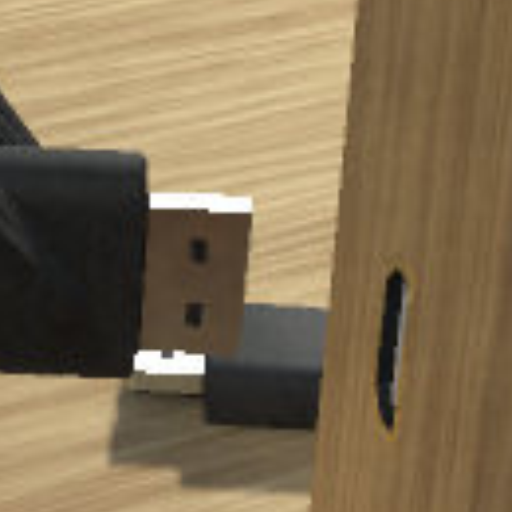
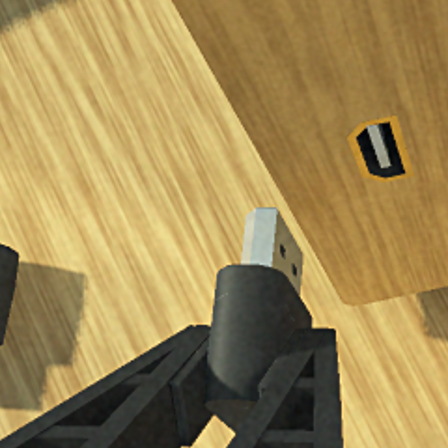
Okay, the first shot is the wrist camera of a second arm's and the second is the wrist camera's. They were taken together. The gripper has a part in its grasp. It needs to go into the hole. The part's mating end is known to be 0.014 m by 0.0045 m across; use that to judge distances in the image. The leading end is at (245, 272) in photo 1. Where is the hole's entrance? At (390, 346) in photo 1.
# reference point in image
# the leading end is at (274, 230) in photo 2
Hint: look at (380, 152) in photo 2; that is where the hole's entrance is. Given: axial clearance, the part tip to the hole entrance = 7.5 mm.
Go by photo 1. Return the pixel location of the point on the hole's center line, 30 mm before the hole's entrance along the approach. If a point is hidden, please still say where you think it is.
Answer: (32, 384)

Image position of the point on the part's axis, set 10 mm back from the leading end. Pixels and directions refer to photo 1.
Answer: (129, 267)

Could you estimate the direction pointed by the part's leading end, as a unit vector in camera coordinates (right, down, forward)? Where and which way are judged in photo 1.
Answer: [1.00, 0.05, 0.01]

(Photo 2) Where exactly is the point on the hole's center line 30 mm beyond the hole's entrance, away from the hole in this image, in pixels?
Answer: (426, 359)

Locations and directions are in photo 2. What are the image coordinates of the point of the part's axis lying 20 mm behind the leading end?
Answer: (259, 374)

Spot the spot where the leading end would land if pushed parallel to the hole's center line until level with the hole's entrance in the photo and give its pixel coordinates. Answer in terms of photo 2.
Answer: (264, 180)

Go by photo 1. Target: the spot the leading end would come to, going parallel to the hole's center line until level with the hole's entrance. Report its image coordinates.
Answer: (328, 264)

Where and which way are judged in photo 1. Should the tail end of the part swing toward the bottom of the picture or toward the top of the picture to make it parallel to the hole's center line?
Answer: Down

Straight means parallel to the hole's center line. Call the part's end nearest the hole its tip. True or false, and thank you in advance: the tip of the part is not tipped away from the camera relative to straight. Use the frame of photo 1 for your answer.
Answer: True

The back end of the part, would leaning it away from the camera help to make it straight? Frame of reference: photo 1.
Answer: No

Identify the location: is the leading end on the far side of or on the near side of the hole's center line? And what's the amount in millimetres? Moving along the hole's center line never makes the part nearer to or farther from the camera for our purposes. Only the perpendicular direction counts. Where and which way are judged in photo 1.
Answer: Far side, 14 mm

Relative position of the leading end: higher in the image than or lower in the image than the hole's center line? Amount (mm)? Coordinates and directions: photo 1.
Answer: Higher, 7 mm
